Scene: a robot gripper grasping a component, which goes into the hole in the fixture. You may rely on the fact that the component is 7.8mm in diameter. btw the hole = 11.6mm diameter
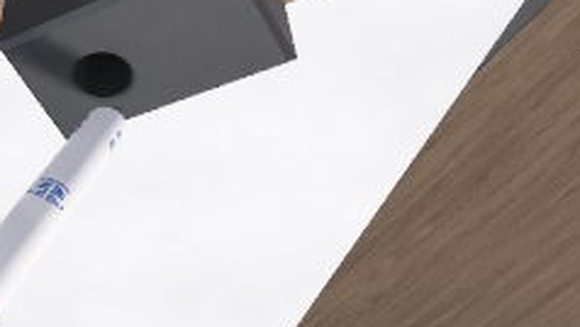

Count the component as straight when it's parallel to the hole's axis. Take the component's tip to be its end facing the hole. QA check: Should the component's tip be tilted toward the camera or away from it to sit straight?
The tip should be tilted 14.7° toward the camera.
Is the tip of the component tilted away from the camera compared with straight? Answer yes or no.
yes
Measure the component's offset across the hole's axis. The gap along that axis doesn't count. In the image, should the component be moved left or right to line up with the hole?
Left
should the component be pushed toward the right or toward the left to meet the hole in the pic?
toward the left
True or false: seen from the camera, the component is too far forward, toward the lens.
False
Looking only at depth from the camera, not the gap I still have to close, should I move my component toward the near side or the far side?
Toward the near side.
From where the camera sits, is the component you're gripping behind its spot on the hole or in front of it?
Behind
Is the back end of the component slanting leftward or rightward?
It slants leftward.
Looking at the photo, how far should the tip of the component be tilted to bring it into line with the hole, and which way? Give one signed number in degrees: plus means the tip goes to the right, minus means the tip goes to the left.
-16.5°
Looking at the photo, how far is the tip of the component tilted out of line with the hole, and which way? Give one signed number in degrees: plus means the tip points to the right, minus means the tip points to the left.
16.5°
